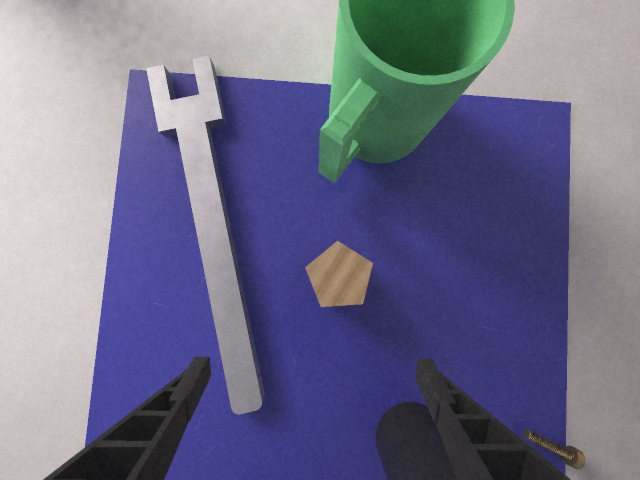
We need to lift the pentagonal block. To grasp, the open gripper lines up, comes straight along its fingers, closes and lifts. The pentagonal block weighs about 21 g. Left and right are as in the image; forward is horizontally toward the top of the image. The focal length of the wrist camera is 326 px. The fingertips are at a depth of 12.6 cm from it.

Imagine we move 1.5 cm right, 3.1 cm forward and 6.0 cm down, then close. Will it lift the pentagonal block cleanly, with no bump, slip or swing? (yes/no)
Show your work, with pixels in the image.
Open fingertips: [271, 277] and [408, 279]
Their height above the table: 2.7 cm
Way in: clear.
The fingers overlap it by 1.4 cm from their tips.
Width at the pads: 3.3 cm
Once gripped, the pads press on it about 20° from head-on.
Weight: about 21 g
Center of mass: [337, 275]
The pads can hold that.
Answer: yes

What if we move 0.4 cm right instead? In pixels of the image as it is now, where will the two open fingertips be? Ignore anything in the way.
[221, 366] and [426, 368]

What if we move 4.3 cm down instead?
[237, 339] and [389, 341]
